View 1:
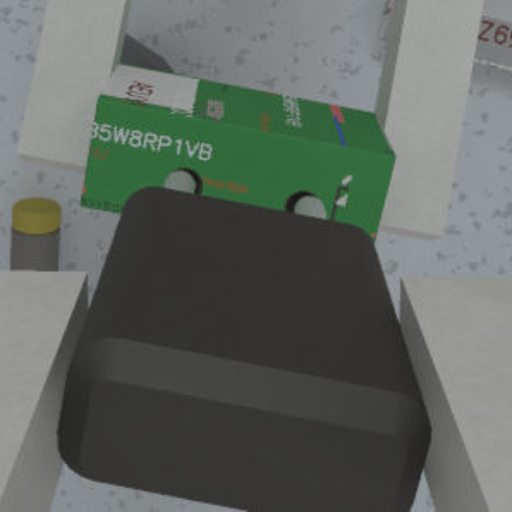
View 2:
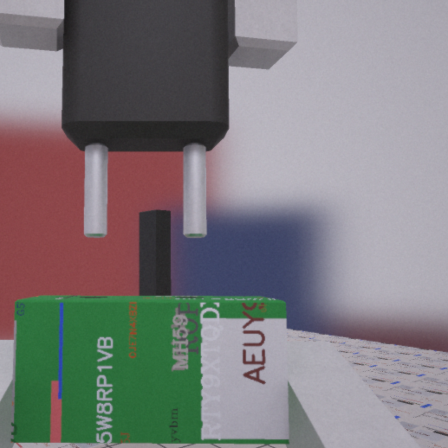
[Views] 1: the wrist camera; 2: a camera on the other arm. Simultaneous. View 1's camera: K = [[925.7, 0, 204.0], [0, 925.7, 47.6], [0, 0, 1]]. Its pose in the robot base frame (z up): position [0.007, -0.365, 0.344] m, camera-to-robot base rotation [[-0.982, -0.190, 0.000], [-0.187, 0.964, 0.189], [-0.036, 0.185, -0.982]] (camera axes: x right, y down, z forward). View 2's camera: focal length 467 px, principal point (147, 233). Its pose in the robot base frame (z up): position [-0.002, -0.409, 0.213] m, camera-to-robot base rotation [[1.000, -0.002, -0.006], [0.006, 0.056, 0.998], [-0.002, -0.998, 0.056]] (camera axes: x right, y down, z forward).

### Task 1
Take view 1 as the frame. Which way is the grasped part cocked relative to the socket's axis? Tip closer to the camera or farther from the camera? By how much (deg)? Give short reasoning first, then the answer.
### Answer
If it were straight, the grasped part would be seen about 22° from end-on
It's seen about 22° from end-on
Its back end leans 22 - 22 = 0°
Answer: 0 deg
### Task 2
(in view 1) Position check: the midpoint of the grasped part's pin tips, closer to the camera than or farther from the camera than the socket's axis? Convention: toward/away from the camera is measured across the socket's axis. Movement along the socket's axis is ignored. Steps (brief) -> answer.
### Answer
View 1: tip at (244, 196), socket at (243, 196)
View 2: tip at (145, 237), socket at (141, 297)
Let g be the gap along the axis, d the offset away from view 1's camera, and s the offset to the right in view 1
s ≈ 0.1 mm
In view 1 it looks -0.1 mm out along the axis: 0.37 g + 0.93 d = -0.1
In view 2 it looks 11.4 mm out along the axis: 1.0 g + 0.05 d - 0.01 s = 11.4
Solving: g = 11.6 mm, d = -4.7 mm
Answer: Closer
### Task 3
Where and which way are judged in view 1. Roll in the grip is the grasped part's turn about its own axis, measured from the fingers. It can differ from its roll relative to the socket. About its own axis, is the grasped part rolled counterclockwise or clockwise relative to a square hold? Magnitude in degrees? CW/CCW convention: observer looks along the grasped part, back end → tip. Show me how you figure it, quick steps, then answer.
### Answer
Across its tip, its midline runs from (165, 181) to (323, 211)
Square in the fingers, that would run from (164, 195) to (325, 197)
So it's rolled about 11° clockwise
Answer: Clockwise, 11 deg
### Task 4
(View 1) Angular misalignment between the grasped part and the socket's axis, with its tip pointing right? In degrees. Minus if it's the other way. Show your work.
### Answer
Tip at (244, 196)
50 mm back along its center line: (242, 400)
If it were straight, that would be at (242, 399)
The difference has a component of 0.1 px left
At about 10.93 px/mm, that's 0.1 / 10.93 = 0.0 mm
Its back end leans asin(0.0 / 50) = 0° that way
Answer: 0
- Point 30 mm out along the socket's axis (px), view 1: (242, 285)
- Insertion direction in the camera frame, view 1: [0.05, -0.22, 0.98]
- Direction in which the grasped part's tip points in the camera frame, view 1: [0.05, -0.22, 0.97]
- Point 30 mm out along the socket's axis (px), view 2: (142, 149)
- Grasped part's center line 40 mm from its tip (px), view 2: (145, 36)
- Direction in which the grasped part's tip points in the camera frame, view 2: [0.00, 1.00, -0.09]
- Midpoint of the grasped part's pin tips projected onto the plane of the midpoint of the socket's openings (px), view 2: (144, 298)
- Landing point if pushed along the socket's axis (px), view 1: (244, 168)
